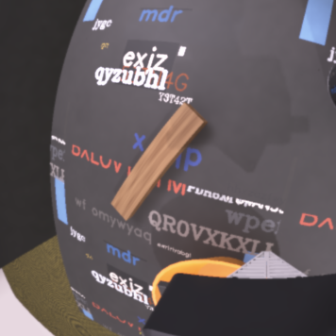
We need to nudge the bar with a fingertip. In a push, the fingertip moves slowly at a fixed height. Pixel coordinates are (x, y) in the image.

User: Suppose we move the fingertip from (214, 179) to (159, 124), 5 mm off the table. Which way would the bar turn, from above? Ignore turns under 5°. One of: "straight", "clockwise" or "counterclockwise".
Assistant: counterclockwise
